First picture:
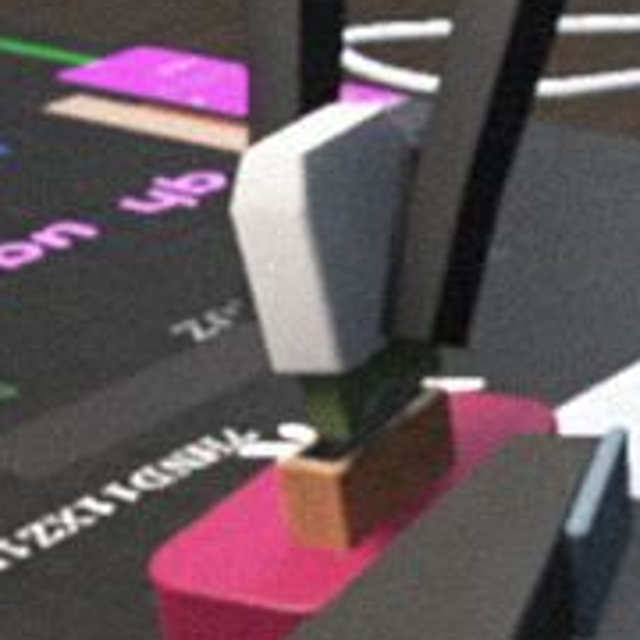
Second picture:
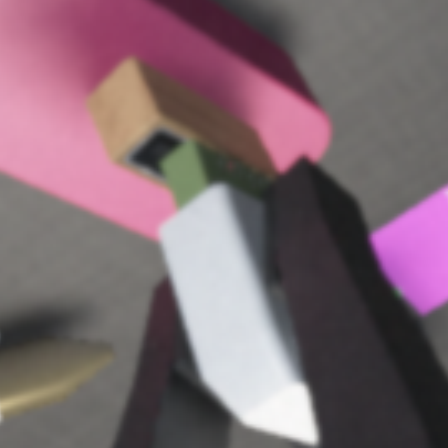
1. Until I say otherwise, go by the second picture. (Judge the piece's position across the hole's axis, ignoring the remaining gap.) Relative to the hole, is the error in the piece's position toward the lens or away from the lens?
Toward the lens

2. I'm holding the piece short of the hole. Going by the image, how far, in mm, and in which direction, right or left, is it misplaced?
3.7 mm, right

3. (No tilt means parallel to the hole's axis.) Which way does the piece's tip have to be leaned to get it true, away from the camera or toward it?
Away

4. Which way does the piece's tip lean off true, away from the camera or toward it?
Toward

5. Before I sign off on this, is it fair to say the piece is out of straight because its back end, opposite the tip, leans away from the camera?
Yes

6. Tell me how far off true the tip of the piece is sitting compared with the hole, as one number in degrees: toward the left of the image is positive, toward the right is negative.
-5°

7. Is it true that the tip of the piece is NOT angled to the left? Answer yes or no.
yes
